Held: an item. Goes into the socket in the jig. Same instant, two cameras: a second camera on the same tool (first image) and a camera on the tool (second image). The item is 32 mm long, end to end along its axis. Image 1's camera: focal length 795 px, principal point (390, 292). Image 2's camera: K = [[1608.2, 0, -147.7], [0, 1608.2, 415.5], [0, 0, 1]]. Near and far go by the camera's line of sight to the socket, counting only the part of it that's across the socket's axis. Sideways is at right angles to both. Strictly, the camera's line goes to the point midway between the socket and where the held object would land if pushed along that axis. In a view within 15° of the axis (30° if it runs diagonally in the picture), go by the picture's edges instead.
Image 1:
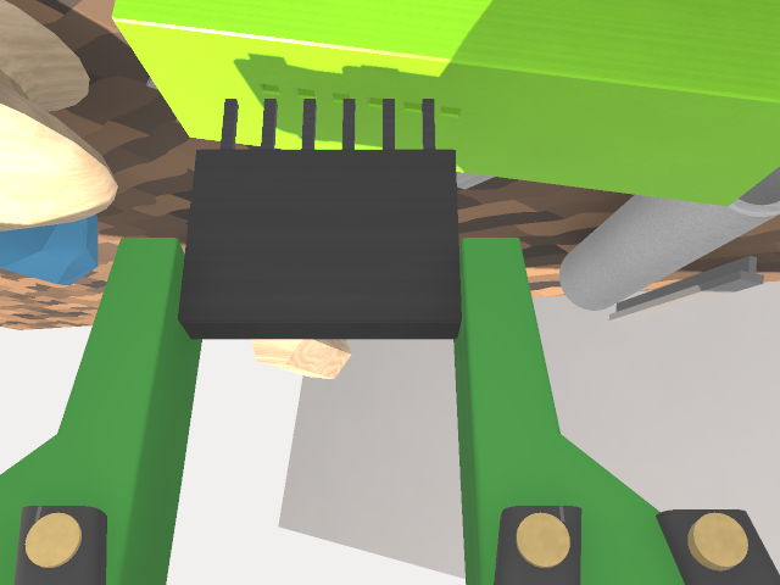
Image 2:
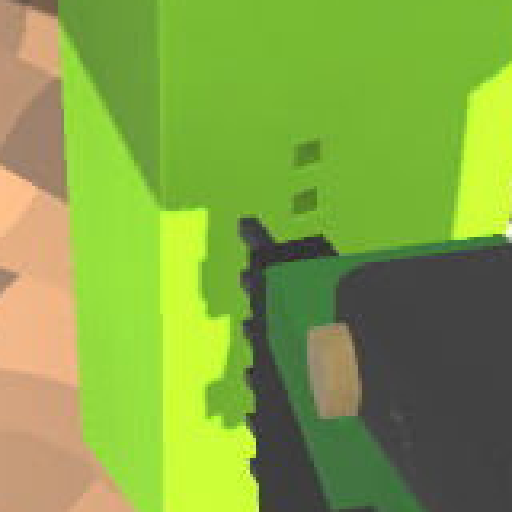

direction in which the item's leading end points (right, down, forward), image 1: [0.00, -0.92, 0.39]
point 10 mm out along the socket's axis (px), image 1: (348, 167)
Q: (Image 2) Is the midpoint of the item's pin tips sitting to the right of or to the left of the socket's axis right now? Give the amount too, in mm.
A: 8.0 mm left
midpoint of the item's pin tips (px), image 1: (329, 102)
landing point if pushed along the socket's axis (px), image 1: (335, 71)
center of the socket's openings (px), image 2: (302, 272)
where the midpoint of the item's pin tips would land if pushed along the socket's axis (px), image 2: (227, 323)
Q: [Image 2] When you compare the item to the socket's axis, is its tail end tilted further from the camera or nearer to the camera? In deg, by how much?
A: 12.9 degrees nearer
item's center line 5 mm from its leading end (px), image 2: (271, 378)
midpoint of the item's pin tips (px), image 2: (251, 349)
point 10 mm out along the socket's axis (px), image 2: (365, 332)
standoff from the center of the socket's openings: 4.3 mm
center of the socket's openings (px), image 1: (359, 100)
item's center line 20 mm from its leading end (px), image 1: (325, 240)
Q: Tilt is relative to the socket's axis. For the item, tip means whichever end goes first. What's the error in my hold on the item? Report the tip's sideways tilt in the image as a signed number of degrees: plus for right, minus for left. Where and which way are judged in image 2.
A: 4.6°
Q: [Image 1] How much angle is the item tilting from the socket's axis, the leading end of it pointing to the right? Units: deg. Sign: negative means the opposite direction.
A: -6.5
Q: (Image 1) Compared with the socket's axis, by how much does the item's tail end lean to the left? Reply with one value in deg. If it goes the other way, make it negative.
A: -6.5
